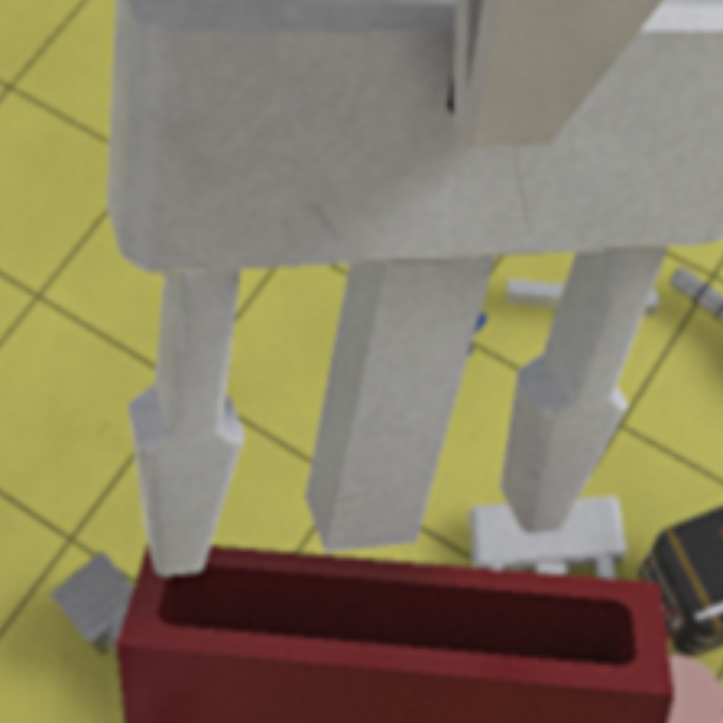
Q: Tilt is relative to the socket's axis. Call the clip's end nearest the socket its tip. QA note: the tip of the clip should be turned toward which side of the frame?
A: Right

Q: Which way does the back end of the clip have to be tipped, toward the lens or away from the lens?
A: Away from the lens

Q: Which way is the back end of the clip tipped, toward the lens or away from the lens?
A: Toward the lens

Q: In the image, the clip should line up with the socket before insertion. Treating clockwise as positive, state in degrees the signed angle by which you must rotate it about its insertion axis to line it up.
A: +22°

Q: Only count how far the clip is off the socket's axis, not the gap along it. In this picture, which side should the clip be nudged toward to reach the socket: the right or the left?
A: It should be nudged toward the right.
